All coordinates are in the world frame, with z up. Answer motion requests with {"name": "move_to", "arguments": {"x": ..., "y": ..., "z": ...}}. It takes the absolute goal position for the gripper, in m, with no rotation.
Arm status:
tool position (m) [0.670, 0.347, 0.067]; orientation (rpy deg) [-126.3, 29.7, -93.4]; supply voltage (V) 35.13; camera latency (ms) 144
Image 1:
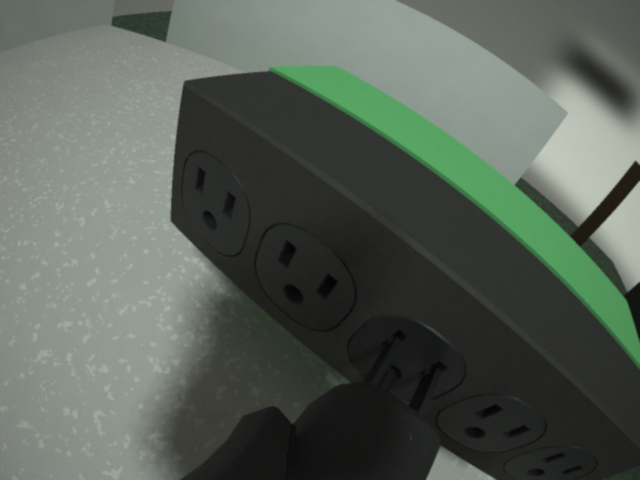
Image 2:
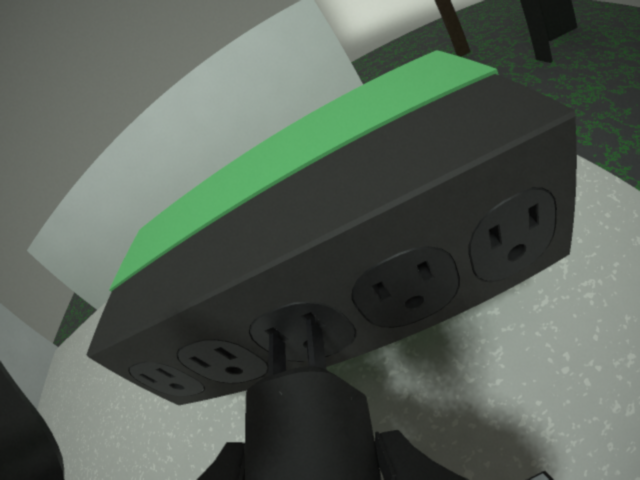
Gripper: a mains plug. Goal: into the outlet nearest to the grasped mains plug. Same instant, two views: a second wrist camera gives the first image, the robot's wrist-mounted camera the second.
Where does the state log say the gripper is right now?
[0.670, 0.347, 0.067]
